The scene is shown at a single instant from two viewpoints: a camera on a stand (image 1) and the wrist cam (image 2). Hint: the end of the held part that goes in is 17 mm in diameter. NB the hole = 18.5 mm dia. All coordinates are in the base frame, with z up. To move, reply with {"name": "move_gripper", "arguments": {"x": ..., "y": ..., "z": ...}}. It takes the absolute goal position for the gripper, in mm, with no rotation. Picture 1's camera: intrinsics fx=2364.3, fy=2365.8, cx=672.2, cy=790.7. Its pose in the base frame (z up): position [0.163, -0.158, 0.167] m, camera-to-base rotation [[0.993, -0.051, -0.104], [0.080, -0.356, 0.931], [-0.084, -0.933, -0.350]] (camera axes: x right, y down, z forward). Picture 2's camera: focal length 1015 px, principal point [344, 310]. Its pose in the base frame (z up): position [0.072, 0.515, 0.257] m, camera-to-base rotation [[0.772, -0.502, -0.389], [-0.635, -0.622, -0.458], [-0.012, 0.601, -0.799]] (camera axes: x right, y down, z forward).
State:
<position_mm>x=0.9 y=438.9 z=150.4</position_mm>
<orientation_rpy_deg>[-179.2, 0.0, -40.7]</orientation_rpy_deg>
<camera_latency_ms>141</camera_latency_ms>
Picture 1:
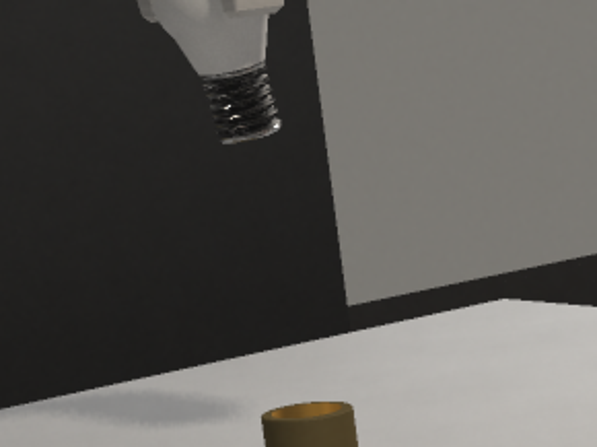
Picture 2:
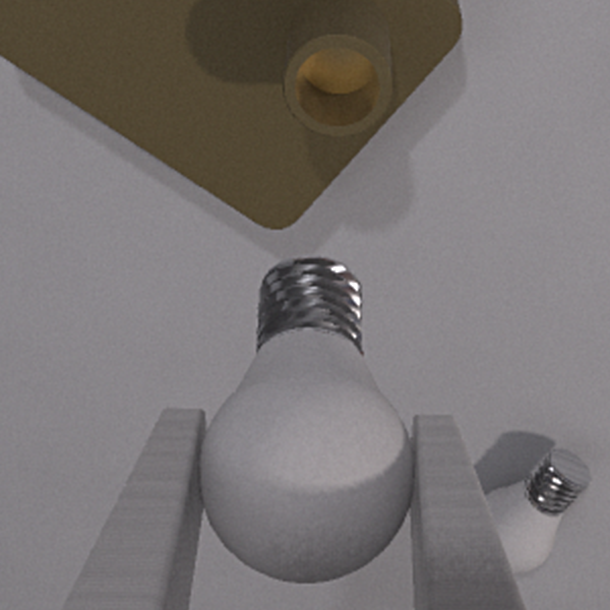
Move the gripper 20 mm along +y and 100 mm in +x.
{"name": "move_gripper", "arguments": {"x": 100.9, "y": 458.9, "z": 150.4}}
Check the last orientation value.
[-179.2, 0.0, -40.7]
